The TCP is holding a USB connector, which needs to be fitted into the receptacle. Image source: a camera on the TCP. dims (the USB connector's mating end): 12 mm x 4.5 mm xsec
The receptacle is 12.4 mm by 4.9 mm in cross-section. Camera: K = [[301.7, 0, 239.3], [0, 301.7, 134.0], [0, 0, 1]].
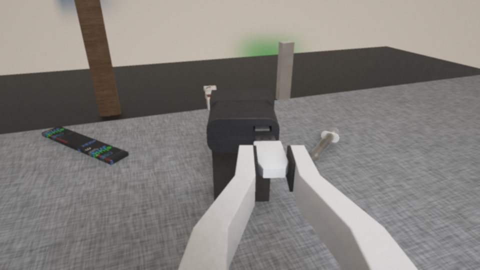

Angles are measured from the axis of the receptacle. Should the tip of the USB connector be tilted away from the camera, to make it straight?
No
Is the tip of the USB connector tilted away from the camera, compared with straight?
Yes
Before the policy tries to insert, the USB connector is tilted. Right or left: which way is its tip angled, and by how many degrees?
Left, 2 degrees
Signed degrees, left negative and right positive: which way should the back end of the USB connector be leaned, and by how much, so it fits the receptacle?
-2°
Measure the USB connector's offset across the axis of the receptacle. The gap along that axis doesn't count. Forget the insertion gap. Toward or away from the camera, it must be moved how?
Toward the camera
